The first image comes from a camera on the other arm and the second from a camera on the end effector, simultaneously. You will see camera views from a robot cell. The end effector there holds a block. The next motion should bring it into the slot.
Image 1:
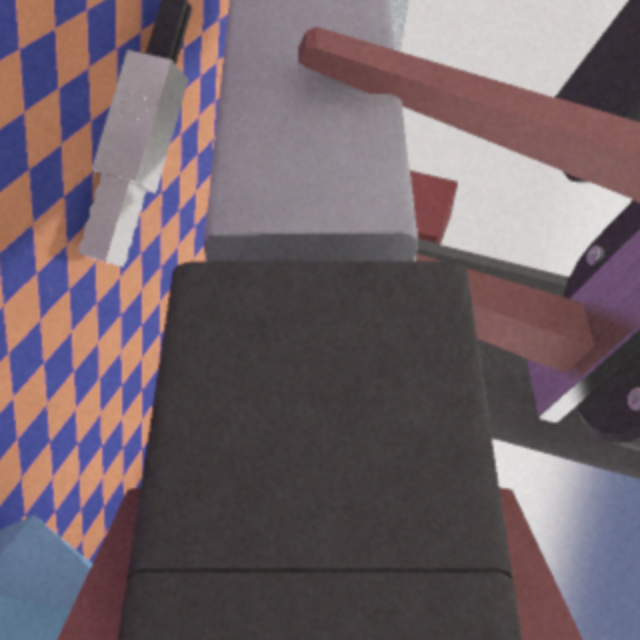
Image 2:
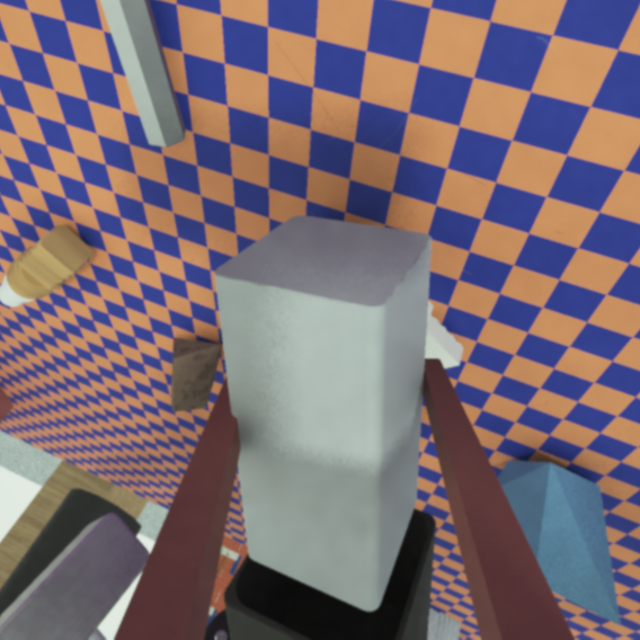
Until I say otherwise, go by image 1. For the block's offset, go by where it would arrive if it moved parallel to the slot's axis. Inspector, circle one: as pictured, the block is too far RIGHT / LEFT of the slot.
Left
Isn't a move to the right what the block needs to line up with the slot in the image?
Yes
